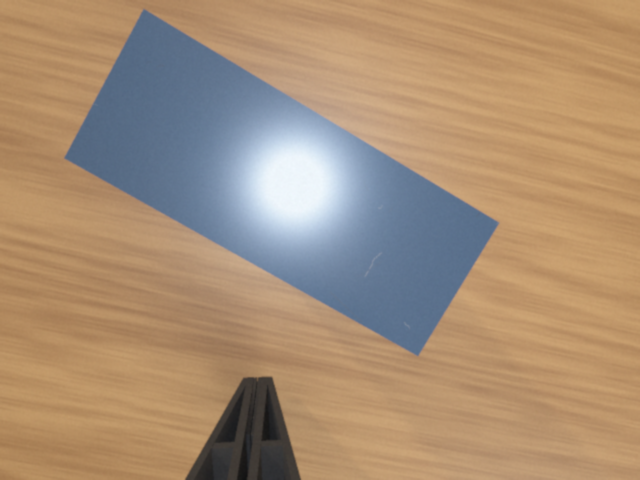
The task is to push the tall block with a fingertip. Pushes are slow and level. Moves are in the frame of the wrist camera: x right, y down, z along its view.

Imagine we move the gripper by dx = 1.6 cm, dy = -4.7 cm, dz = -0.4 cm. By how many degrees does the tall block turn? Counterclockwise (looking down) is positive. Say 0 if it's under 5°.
34
